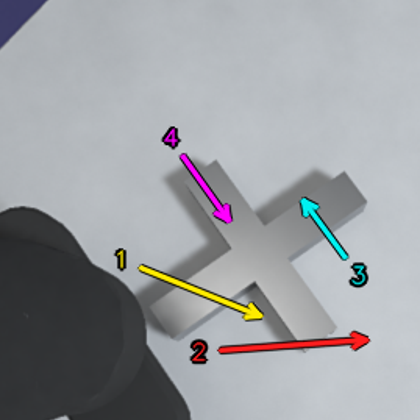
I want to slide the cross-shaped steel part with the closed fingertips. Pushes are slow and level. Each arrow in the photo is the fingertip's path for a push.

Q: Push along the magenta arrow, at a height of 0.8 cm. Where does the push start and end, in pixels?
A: From (183, 156) to (228, 219)

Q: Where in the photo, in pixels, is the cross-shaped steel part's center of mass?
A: (260, 257)

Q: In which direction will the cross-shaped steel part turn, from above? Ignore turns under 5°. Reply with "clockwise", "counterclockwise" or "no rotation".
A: no rotation
